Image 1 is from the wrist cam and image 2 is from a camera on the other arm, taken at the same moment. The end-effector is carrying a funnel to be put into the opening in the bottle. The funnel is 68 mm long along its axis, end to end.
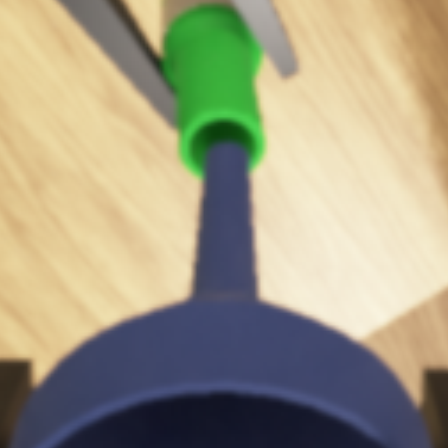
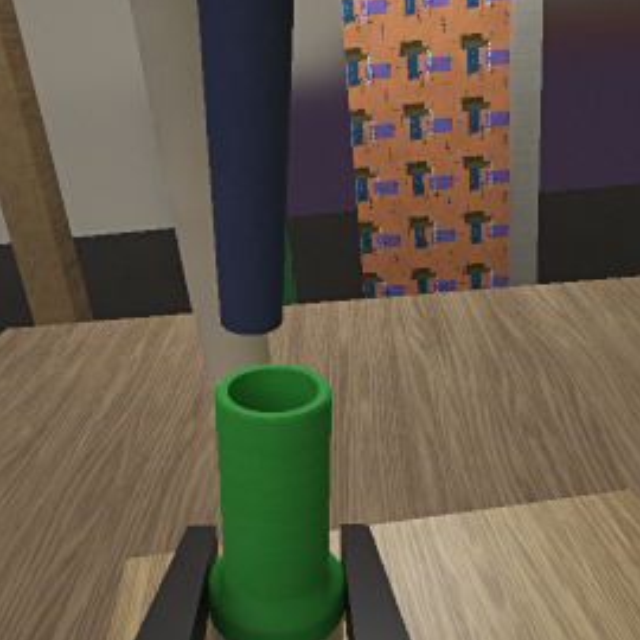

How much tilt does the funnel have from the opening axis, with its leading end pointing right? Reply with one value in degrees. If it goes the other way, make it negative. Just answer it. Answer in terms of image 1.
4

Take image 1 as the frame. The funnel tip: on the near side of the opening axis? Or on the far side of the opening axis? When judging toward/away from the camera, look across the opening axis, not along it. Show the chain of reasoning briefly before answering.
Image 1: leading end at (227, 163), opening at (222, 148)
Image 2: leading end at (251, 319), opening at (273, 389)
Let g be the gap along the axis, d the offset away from image 1's camera, and s the offset to the right in image 1
s ≈ 0.4 mm
In image 1 it looks 2.2 mm out along the axis: 0.55 g + 0.83 d = 2.2
In image 2 it looks 7.4 mm out along the axis: 0.88 g + 0.44 d + 0.2 s = 7.4
Solving: g = 10.5 mm, d = -4.3 mm
Answer: near side

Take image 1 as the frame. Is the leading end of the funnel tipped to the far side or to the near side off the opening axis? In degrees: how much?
far side, 6°
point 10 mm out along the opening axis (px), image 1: (226, 186)
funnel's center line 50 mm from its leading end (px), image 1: (222, 413)
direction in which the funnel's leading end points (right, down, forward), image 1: [-0.01, -0.34, 0.94]
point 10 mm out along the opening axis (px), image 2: (271, 310)
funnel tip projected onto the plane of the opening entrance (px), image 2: (254, 405)
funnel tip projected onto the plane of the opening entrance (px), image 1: (222, 123)

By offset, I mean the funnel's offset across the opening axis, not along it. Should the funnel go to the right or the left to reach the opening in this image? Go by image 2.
The right

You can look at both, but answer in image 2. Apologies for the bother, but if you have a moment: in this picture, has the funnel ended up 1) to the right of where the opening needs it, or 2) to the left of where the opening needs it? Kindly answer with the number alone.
2
